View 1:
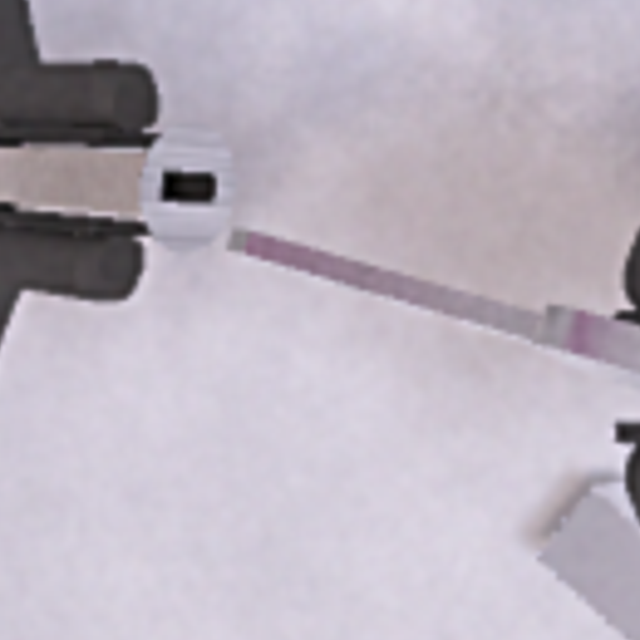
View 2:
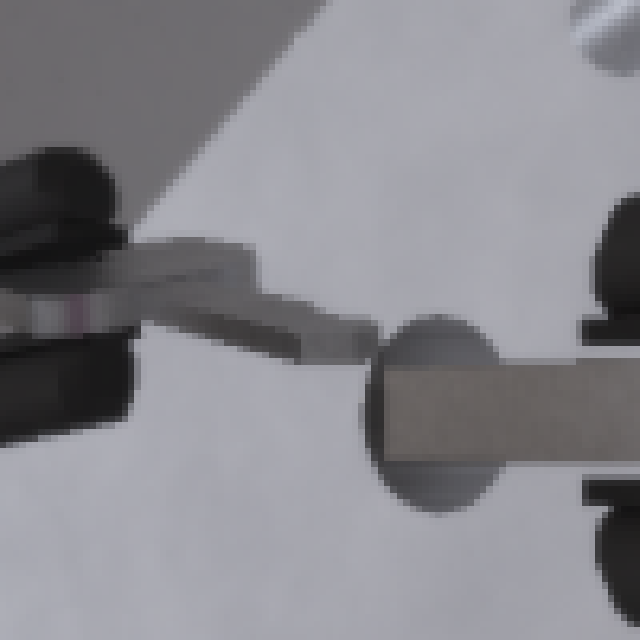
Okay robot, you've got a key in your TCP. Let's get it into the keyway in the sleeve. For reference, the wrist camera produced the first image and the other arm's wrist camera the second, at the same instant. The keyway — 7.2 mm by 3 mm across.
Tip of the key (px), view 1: (234, 241)
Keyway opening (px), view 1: (188, 187)
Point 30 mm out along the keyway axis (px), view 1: (465, 207)
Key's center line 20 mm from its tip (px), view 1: (440, 302)
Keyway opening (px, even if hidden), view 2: (440, 414)
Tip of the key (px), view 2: (368, 345)
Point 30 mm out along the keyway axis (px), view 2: (139, 419)
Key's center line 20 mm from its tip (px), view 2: (227, 310)
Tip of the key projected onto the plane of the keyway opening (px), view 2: (441, 340)
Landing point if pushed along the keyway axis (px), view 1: (185, 236)
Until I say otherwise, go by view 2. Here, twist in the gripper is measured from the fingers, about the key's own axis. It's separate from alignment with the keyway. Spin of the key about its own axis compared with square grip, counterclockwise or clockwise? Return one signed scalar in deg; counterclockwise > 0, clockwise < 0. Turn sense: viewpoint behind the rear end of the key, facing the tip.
-9
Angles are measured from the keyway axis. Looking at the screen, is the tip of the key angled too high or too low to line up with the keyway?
Too low
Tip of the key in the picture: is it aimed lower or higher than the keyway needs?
lower
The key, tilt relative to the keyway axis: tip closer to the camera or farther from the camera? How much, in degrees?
13° closer
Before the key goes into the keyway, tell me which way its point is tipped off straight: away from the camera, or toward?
Toward
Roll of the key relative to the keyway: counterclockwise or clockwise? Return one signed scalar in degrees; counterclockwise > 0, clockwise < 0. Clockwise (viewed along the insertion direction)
-13
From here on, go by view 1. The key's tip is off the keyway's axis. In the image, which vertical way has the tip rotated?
Up
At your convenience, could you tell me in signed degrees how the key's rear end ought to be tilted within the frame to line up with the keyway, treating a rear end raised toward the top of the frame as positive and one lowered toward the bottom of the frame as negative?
+9°
